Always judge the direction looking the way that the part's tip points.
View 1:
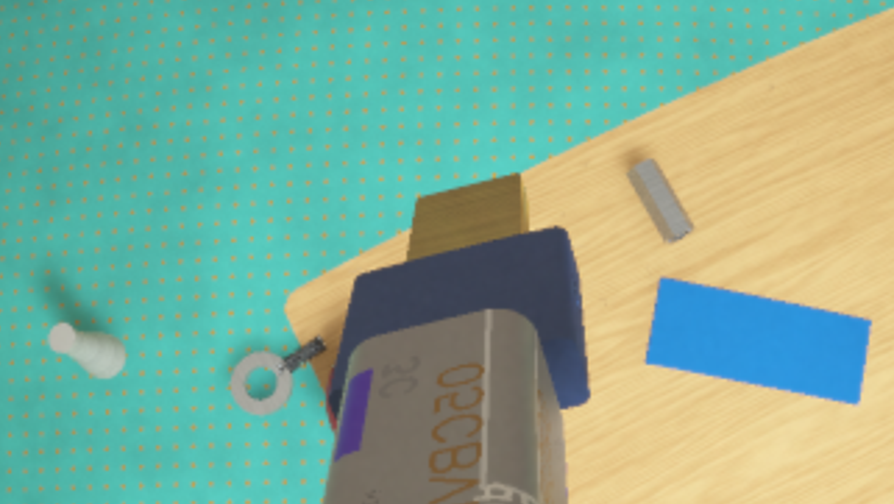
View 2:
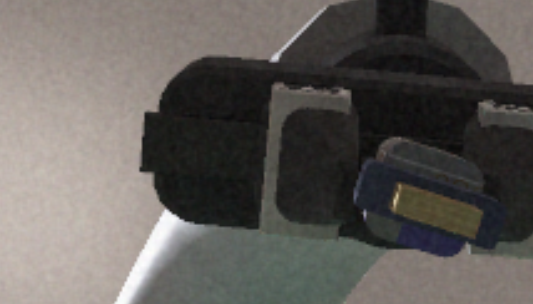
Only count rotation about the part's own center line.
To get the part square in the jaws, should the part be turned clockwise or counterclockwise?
clockwise
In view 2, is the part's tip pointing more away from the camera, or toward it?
toward
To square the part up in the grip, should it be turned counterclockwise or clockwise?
clockwise
